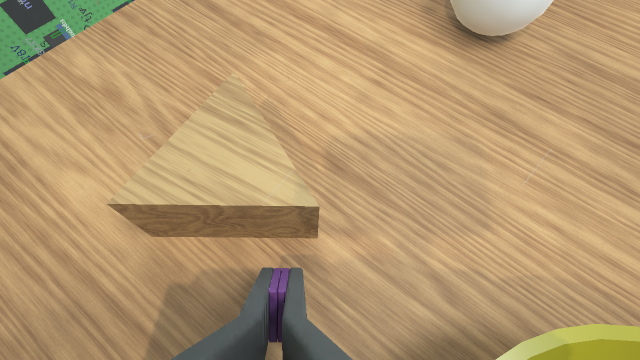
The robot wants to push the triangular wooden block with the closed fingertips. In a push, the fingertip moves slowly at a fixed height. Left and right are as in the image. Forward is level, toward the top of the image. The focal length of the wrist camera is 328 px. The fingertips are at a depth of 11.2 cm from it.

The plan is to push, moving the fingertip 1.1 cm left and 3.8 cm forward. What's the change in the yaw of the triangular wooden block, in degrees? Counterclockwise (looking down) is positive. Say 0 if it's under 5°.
15
